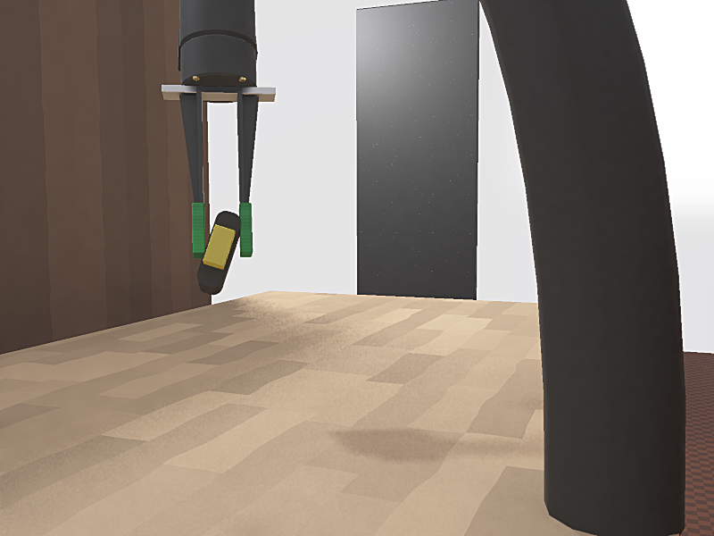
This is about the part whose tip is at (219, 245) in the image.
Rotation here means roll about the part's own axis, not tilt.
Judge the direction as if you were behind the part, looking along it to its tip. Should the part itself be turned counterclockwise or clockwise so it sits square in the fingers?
Clockwise
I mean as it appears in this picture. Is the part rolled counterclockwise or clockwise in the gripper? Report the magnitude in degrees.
Clockwise, 19°
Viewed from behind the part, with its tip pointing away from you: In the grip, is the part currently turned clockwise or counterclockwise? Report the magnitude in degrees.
Counterclockwise, 19°
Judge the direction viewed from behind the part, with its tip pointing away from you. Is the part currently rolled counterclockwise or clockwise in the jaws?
Counterclockwise
